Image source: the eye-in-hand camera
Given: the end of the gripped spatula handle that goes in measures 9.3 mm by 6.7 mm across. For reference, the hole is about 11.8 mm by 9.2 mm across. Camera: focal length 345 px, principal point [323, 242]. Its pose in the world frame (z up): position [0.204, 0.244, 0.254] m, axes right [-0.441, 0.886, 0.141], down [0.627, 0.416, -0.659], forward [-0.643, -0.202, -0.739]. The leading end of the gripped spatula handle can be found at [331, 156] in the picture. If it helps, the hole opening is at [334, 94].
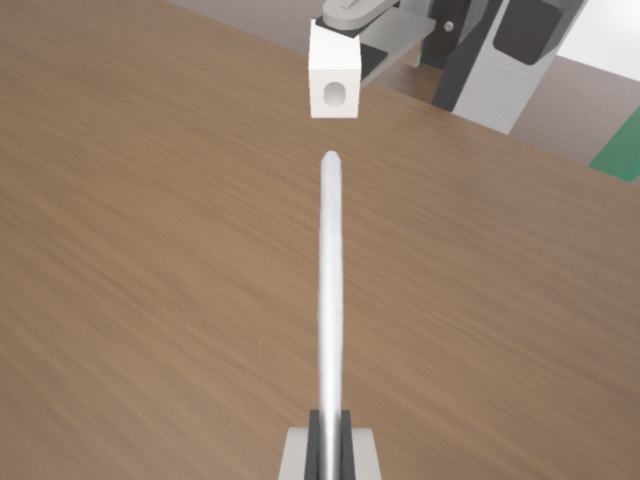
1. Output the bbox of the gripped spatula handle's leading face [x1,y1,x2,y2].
[325, 150, 337, 162]
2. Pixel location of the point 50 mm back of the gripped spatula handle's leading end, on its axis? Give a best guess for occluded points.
[330, 289]
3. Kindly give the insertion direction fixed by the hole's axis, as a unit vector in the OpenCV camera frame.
[0.01, -0.86, 0.51]
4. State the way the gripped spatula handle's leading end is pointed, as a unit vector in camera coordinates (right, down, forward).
[0.02, -0.86, 0.52]
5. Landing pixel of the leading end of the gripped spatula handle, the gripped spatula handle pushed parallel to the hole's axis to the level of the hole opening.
[331, 89]
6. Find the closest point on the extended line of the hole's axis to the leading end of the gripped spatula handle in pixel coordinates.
[334, 162]
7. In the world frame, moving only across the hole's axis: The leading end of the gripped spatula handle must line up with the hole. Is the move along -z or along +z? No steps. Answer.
-z
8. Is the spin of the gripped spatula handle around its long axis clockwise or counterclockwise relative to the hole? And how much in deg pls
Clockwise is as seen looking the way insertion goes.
0°
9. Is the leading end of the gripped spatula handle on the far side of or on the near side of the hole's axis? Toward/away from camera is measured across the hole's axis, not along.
Near side
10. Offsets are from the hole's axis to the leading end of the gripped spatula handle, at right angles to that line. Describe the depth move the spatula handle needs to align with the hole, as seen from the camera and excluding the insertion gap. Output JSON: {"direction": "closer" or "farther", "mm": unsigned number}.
{"direction": "farther", "mm": 2.7}
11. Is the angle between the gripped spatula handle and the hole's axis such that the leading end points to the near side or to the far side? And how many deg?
0°
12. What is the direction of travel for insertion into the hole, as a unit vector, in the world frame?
[-0.87, -0.45, 0.19]
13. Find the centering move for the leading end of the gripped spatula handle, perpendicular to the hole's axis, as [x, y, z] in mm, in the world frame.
[-1.2, 1.3, -2.4]
